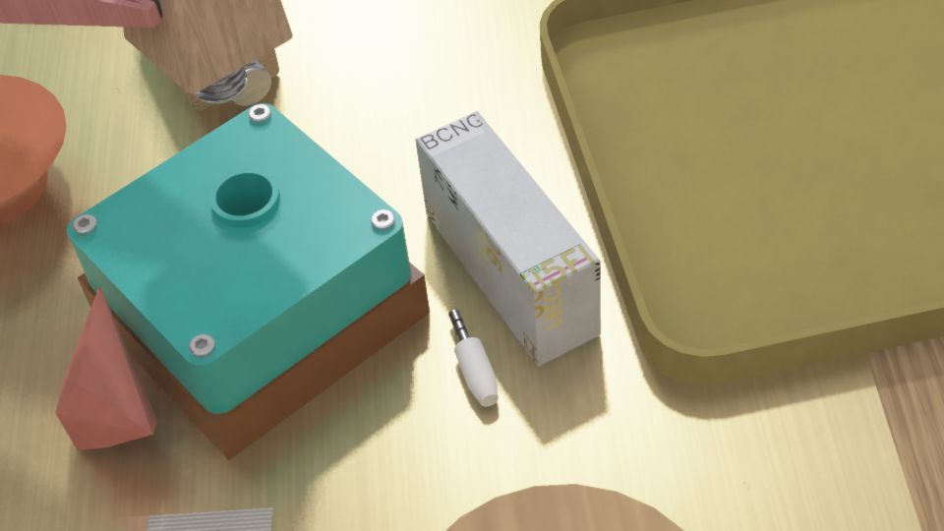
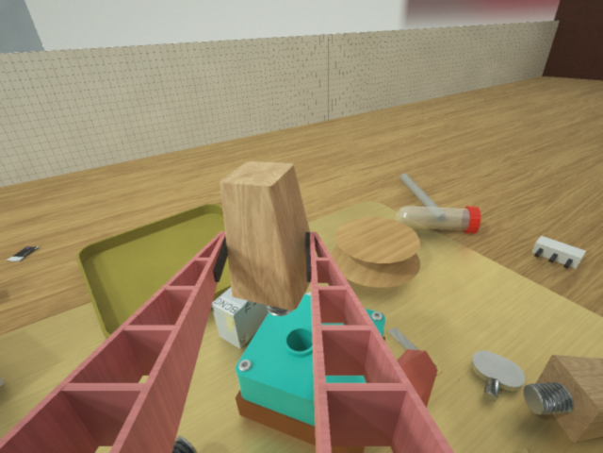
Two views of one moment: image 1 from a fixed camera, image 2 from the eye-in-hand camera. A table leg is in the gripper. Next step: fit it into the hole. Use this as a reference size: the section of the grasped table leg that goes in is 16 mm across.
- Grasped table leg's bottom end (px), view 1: x=219, y=86
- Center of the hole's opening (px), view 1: x=244, y=194
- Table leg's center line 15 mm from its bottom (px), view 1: x=210, y=44
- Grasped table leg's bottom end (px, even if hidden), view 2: x=281, y=305
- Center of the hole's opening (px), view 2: x=300, y=339
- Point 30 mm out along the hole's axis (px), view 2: x=297, y=302
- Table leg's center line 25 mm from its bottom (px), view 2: x=274, y=268
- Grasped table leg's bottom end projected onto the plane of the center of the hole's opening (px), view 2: x=285, y=347
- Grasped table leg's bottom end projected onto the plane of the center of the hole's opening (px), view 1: x=243, y=168
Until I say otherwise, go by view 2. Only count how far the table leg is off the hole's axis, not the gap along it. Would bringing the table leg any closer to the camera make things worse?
Yes
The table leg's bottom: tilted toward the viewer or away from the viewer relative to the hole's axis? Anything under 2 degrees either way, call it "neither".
neither
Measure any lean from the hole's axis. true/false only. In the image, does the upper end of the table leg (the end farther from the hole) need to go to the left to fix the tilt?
false
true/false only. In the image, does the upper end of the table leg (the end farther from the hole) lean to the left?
true
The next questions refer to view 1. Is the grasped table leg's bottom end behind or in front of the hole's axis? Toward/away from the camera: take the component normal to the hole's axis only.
Behind
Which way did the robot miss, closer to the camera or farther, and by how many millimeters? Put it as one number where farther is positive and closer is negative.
+10 mm
